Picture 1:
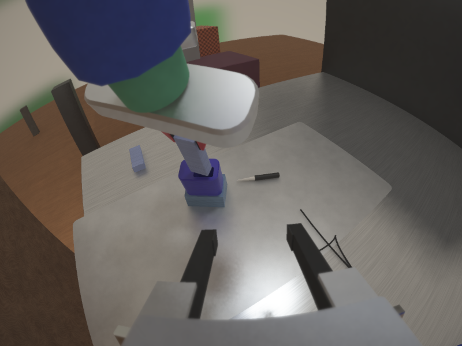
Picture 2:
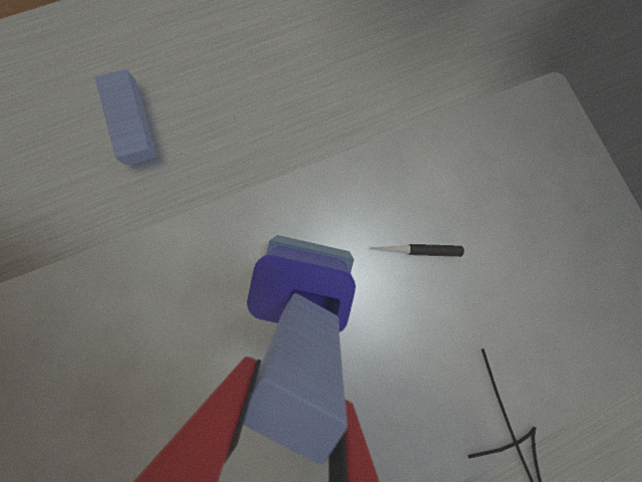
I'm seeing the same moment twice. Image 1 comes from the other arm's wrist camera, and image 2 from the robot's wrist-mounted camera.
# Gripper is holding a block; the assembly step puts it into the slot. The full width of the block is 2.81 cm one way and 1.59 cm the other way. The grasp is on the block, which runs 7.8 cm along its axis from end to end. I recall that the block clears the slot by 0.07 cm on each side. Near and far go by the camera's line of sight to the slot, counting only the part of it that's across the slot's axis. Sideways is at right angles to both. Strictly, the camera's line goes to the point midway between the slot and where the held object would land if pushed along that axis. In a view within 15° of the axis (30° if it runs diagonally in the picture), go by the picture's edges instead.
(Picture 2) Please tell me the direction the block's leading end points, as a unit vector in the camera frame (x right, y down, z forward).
[0.03, -0.14, 0.99]
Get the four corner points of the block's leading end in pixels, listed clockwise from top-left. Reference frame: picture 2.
(294,292), (338,317), (324,339), (281,316)
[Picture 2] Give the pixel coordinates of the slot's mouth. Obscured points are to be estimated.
(313,308)
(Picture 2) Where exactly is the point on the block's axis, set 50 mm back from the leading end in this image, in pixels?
(301,368)
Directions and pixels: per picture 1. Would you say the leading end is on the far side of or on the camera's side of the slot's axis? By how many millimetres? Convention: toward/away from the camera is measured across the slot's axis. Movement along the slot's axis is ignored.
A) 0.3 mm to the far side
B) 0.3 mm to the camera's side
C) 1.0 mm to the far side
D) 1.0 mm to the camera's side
D
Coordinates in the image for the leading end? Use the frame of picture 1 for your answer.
(201,169)
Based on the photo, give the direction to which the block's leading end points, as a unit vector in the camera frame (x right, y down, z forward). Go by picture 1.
[0.10, 0.48, 0.87]
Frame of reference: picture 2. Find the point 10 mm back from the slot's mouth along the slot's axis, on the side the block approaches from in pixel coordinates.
(312,313)
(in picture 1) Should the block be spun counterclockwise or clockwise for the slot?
Counterclockwise
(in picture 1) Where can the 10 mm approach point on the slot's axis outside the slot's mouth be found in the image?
(202,168)
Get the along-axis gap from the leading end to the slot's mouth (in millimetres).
10.4 mm
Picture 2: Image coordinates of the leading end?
(309,316)
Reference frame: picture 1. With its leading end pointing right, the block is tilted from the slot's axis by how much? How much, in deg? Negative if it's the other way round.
+2.0
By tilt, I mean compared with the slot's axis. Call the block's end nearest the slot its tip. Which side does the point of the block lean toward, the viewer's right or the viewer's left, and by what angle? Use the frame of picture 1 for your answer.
The viewer's right, 2.0°
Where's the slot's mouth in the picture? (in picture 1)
(203,171)
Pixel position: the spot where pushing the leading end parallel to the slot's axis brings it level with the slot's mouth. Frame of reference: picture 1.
(202,172)
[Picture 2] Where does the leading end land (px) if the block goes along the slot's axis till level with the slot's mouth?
(310,310)
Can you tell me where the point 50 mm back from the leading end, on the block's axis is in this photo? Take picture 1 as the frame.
(192,148)
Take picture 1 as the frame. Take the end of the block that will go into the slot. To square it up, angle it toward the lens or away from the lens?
Toward the lens
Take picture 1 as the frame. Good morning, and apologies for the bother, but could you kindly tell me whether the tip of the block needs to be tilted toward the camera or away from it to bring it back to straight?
Toward
